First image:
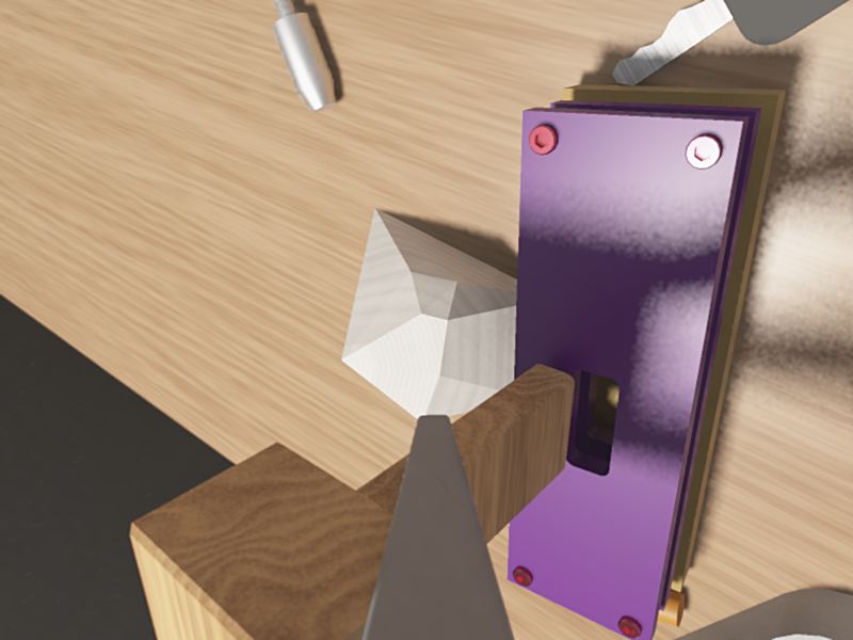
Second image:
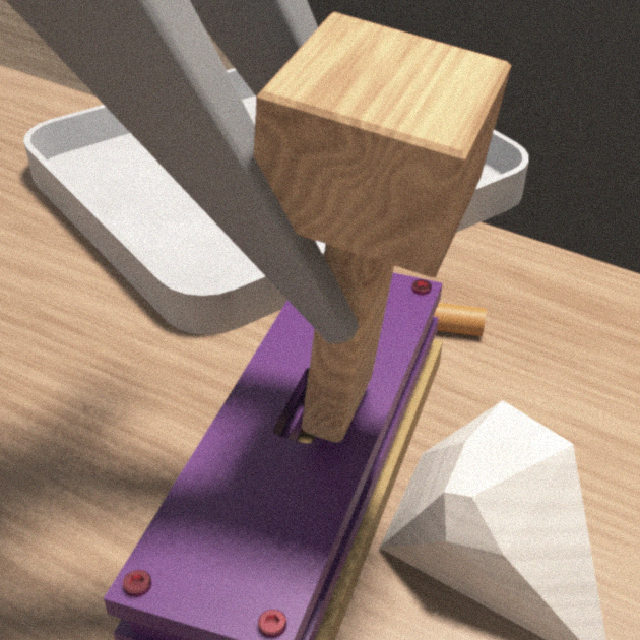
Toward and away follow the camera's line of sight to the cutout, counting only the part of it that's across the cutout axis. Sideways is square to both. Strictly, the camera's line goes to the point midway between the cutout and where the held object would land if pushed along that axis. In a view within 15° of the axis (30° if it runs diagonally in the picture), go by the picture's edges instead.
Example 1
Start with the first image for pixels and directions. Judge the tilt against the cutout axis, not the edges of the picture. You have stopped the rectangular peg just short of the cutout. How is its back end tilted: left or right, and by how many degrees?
Left, 6.4°
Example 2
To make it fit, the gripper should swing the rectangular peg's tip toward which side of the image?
Left
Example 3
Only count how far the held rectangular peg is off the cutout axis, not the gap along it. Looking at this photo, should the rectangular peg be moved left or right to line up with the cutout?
It should be moved right.
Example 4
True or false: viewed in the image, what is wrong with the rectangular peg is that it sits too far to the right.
False
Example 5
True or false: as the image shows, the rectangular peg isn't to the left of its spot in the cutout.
False
